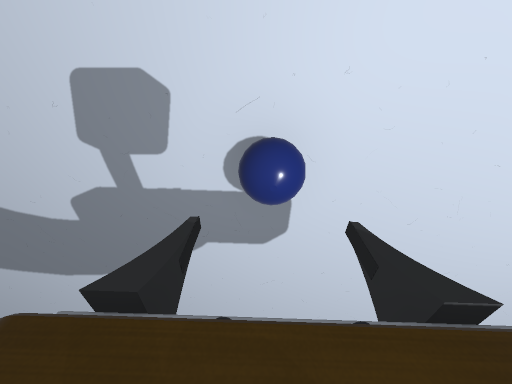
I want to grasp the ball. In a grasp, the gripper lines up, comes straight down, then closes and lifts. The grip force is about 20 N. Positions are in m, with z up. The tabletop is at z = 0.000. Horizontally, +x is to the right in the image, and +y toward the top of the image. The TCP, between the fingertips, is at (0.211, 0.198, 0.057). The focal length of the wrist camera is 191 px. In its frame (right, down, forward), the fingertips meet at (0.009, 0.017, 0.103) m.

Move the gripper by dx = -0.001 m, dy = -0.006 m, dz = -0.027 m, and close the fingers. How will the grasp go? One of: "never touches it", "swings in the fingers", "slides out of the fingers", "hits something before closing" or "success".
slides out of the fingers

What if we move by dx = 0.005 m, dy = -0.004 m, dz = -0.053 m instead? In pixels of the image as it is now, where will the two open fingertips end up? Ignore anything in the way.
(225, 182) and (326, 186)

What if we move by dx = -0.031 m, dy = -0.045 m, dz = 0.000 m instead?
(163, 274) and (282, 278)

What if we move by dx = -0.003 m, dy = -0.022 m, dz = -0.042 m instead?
(214, 208) and (315, 211)
